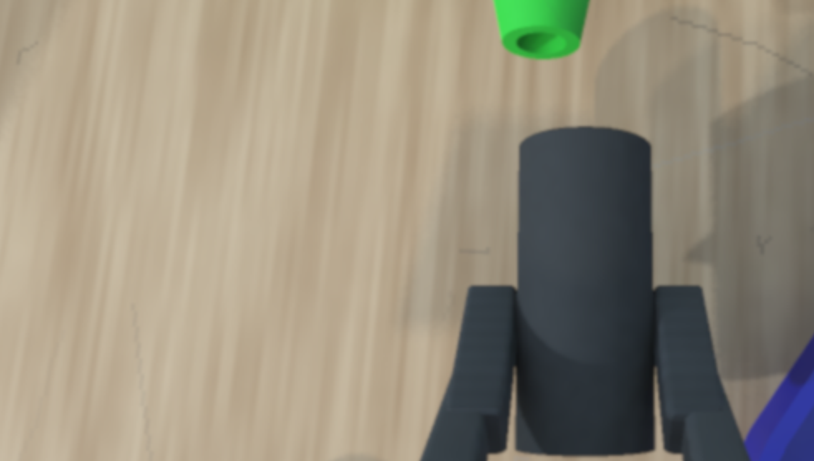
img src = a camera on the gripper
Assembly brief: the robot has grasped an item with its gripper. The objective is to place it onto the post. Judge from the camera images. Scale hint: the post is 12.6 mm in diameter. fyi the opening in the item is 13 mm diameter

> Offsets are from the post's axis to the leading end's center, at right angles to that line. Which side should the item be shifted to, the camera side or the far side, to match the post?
The camera side, 5 mm.
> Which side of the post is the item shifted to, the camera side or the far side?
The far side, 5 mm.
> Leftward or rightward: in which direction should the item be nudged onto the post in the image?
Leftward
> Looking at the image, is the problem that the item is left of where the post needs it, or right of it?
It's right of it.
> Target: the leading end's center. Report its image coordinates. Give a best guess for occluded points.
(585, 146)
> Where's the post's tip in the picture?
(541, 43)
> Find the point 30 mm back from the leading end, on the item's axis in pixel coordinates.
(585, 382)
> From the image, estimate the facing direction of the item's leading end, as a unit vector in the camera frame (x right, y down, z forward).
[0.00, -0.99, 0.15]
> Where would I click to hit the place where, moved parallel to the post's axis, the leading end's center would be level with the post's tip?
(585, 59)
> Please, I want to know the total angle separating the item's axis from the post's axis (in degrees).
0°
